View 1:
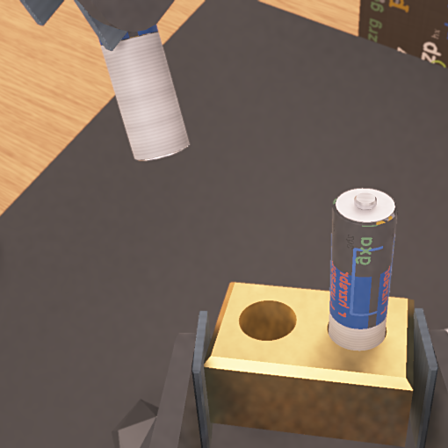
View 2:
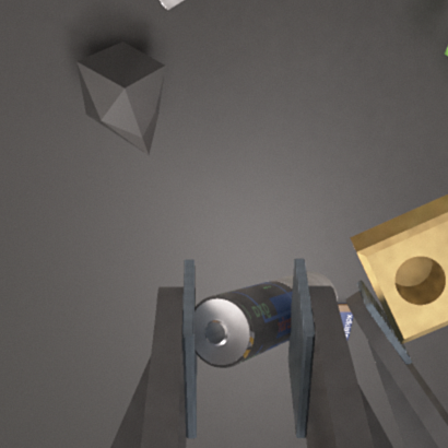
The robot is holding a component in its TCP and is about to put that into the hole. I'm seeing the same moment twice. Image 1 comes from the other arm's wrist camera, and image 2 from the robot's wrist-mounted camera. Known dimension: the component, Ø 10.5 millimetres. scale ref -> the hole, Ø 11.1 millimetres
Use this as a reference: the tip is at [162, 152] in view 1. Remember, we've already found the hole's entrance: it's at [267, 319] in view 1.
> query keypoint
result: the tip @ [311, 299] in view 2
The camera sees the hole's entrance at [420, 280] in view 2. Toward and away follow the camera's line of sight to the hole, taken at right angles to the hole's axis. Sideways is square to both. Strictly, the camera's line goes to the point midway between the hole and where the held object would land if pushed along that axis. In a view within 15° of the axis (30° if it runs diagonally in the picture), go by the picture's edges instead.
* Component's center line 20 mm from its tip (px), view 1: [131, 44]
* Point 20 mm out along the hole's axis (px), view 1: [264, 235]
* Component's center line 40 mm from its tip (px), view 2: [229, 328]
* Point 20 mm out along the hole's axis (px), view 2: [438, 306]
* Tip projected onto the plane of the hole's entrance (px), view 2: [305, 265]
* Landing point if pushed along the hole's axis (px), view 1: [178, 265]
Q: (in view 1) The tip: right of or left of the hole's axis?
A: Left
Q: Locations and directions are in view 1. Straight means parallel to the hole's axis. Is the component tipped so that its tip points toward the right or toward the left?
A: Its tip points toward the right.
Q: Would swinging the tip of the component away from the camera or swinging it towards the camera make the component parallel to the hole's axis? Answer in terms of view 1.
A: Away
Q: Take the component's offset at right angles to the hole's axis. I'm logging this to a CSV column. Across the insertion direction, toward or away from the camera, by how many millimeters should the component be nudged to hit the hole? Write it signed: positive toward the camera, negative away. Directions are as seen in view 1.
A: 19.2
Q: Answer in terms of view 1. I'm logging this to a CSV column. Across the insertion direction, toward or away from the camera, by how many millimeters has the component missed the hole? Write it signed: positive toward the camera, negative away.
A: -19.2
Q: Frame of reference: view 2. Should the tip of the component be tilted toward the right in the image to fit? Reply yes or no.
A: no
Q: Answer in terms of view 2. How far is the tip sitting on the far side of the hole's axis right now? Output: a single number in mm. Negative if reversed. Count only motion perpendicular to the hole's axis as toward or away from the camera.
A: -13.3
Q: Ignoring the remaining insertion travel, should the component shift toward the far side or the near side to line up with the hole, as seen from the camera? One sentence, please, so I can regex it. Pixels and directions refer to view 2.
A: It should shift toward the far side.
